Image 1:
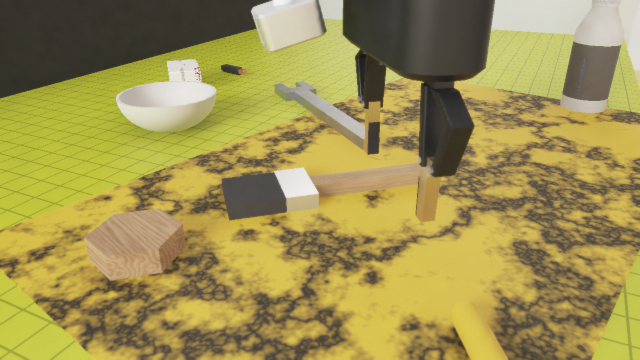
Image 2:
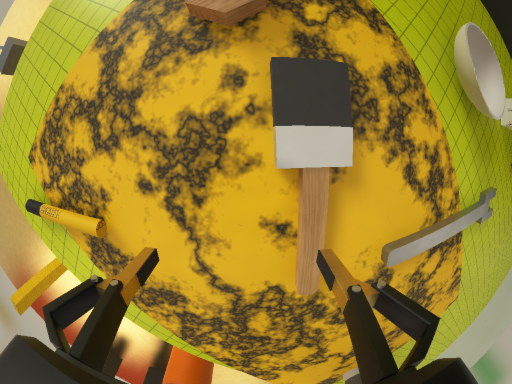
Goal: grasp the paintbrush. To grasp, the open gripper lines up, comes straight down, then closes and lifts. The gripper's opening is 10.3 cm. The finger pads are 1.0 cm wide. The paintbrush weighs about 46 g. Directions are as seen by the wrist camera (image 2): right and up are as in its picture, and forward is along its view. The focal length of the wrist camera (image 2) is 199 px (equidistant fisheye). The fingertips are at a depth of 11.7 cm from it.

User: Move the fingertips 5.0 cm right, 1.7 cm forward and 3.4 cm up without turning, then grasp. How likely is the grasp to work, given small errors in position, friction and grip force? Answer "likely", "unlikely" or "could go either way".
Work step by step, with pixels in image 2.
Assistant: Open fingertips: (234, 201) and (371, 200)
Their height above the table: 0.6 cm
Way in: clear.
The fingers overlap it by 0.6 cm from their tips.
Width at the pads: 1.7 cm
Once gripped, the pads press on it head-on.
Weight: about 46 g
Center of mass: (313, 163), 2.6 cm horizontally from the middle of where it's gripped
The pads can hold that.
Answer: likely

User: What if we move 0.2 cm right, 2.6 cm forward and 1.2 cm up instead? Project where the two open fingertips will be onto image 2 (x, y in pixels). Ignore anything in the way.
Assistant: (174, 229) and (310, 230)

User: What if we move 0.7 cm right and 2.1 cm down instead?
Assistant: (171, 284) and (324, 284)

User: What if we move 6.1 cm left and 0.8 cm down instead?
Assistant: (96, 254) and (220, 269)

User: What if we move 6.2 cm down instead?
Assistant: (170, 328) and (308, 331)

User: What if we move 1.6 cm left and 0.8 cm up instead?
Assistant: (137, 241) and (292, 245)

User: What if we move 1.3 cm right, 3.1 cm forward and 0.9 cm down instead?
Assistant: (191, 255) and (320, 254)

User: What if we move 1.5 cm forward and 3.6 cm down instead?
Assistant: (172, 292) and (307, 294)
